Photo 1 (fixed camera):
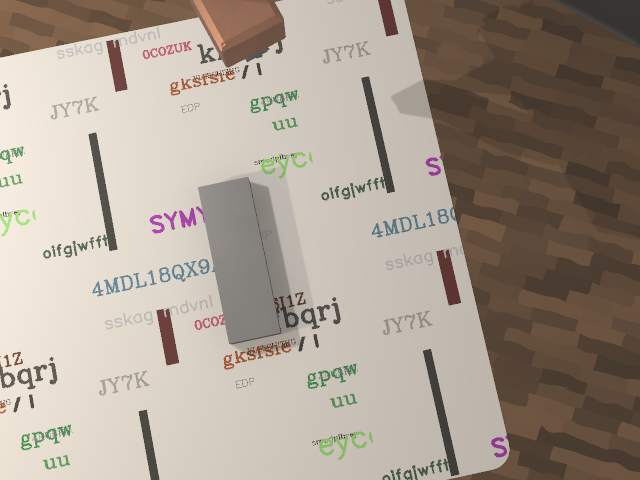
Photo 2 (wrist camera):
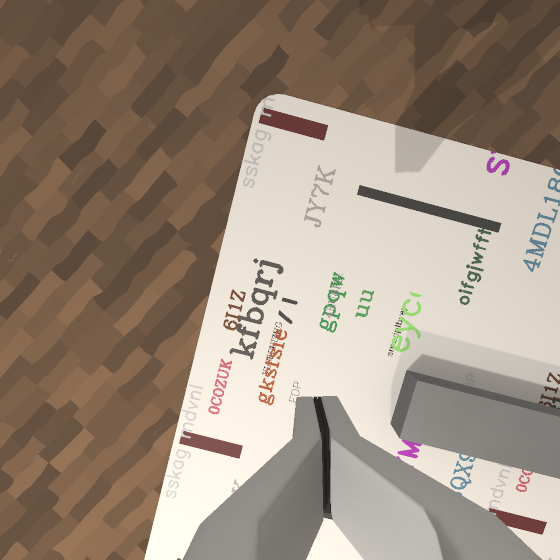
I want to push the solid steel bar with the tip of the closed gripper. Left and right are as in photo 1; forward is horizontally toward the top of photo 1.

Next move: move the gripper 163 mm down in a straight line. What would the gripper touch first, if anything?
The table
